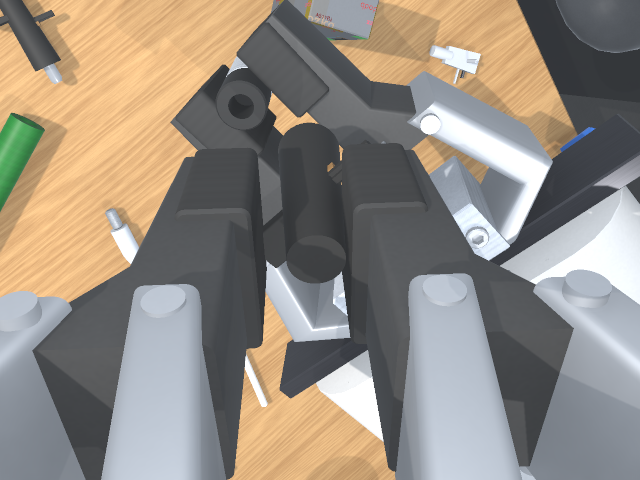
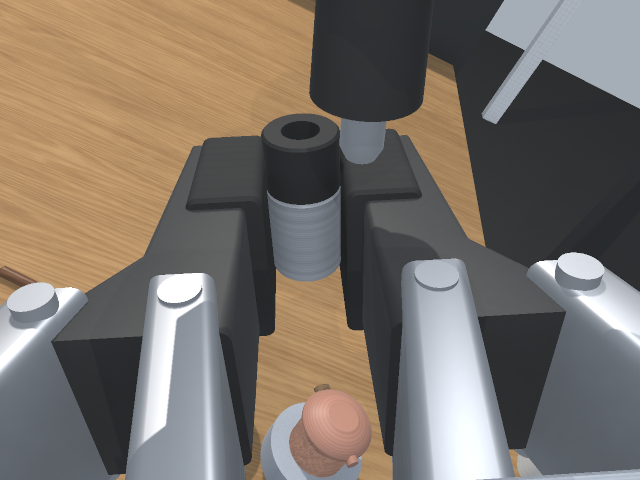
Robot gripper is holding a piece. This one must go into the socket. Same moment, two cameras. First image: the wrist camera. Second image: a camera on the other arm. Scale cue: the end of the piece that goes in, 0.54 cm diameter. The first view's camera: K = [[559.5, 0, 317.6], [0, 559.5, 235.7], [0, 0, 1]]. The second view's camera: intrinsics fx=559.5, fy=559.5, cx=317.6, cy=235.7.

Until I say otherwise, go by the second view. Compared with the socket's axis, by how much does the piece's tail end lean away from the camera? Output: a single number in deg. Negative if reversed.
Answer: -2
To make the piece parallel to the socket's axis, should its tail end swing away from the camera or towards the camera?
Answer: Away
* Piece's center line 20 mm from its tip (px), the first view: (310, 177)
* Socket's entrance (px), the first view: (241, 106)
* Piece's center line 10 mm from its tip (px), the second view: (367, 80)
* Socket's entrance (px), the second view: (300, 130)
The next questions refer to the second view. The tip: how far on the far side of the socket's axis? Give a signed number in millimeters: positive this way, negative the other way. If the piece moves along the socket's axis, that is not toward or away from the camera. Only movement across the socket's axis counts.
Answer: -13.8
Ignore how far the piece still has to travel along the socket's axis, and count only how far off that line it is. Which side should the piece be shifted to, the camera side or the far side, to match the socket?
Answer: The far side, 13.8 mm.
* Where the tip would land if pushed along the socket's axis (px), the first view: (308, 129)
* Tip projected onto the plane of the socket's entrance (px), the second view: (360, 180)
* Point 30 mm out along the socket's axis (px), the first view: (217, 167)
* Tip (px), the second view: (360, 155)
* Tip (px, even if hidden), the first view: (307, 135)
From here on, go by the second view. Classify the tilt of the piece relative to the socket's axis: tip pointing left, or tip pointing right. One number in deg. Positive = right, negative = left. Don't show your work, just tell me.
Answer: -3
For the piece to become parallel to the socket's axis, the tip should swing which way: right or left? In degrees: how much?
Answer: 3 degrees right
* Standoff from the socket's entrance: 3.6 mm
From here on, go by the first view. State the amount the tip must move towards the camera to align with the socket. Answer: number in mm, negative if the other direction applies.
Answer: 1.2
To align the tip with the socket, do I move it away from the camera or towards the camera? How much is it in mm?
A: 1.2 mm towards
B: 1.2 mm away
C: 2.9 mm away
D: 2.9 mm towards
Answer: A
